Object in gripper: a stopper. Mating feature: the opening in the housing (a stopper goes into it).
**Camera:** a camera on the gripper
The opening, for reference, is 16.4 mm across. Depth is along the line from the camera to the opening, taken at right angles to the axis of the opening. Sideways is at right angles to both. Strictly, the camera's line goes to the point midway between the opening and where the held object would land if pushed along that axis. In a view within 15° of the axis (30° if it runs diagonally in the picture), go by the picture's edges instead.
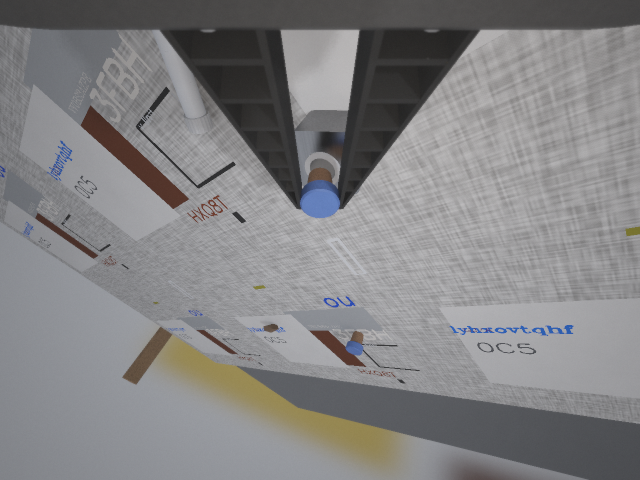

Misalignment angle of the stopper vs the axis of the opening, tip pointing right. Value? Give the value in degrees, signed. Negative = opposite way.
-18
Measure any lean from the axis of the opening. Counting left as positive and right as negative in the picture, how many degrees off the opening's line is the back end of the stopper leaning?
-18°
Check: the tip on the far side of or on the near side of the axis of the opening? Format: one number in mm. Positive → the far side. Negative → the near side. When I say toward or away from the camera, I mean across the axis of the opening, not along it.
1.8
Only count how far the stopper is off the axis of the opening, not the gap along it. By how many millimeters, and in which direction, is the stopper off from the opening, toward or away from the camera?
1.8 mm away from the camera
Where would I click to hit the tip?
(320, 177)
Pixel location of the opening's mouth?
(322, 170)
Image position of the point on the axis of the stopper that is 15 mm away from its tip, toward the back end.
(320, 193)
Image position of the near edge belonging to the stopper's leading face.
(324, 168)
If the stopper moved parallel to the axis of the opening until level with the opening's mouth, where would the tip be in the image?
(322, 173)
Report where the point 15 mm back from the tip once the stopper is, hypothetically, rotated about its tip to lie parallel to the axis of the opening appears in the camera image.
(310, 192)
